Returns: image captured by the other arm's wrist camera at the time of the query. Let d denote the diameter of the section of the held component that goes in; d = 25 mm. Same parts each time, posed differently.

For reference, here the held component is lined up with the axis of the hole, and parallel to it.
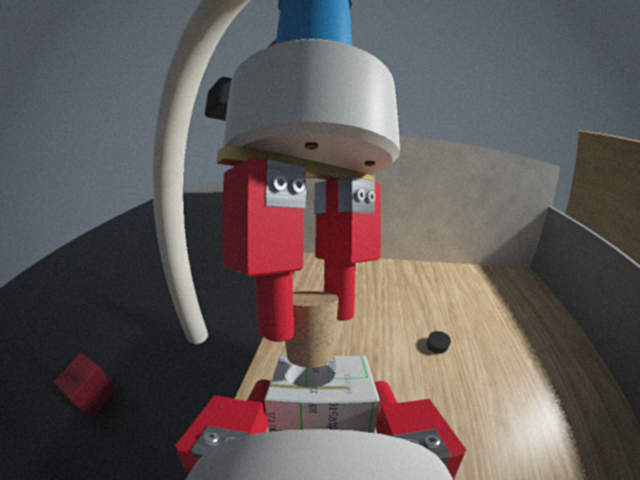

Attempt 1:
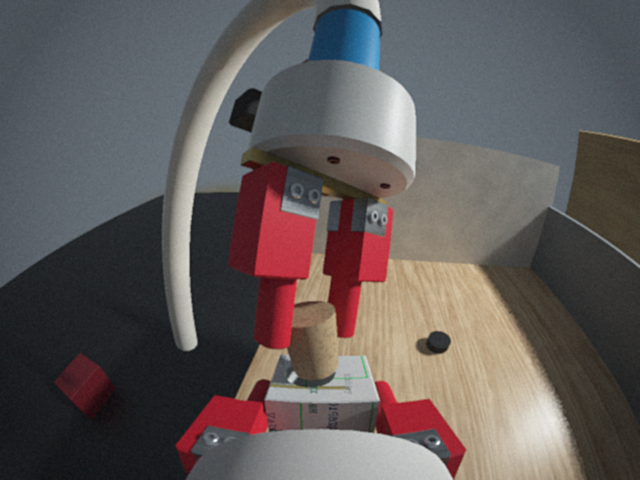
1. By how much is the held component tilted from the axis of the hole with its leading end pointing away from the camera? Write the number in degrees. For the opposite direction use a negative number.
7
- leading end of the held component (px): (315, 365)
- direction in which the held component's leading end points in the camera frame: [0.14, 0.97, 0.18]
